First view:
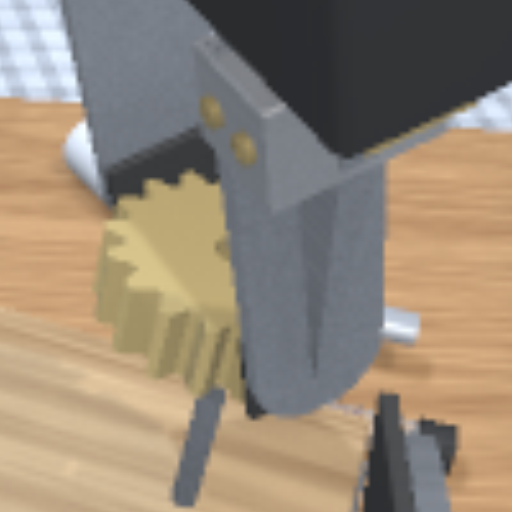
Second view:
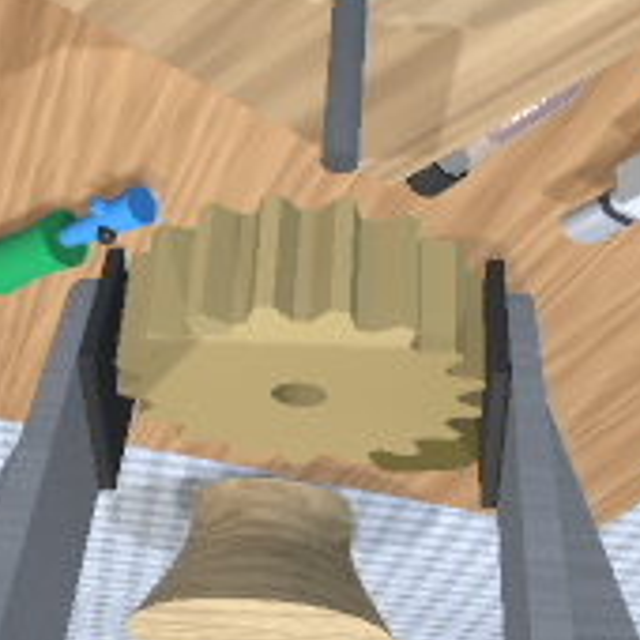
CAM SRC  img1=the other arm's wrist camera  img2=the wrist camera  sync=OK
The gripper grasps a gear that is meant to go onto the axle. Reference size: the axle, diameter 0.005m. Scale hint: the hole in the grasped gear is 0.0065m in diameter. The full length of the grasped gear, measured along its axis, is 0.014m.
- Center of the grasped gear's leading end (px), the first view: [217, 313]
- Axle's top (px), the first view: [212, 391]
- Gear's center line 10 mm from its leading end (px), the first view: [230, 268]
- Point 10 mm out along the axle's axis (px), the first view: [223, 351]
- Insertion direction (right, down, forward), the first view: [-0.13, 0.75, 0.65]
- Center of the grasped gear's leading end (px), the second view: [306, 290]
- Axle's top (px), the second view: [339, 163]
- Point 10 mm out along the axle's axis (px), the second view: [335, 227]
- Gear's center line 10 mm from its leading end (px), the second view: [301, 365]
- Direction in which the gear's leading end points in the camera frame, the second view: [0.06, -0.84, 0.54]
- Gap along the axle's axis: 22.7 mm
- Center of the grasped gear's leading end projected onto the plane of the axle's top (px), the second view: [318, 137]
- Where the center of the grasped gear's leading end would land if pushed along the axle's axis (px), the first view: [192, 408]
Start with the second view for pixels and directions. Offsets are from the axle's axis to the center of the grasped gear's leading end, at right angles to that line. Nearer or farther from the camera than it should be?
nearer
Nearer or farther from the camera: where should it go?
farther
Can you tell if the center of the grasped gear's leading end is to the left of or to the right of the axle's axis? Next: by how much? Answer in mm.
Left, 3.0 mm
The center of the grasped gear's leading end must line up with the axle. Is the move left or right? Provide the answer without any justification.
Right
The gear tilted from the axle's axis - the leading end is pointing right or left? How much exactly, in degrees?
0 degrees
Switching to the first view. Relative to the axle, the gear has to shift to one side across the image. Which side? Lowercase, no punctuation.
right
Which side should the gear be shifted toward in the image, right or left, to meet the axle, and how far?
Right, 2.6 mm
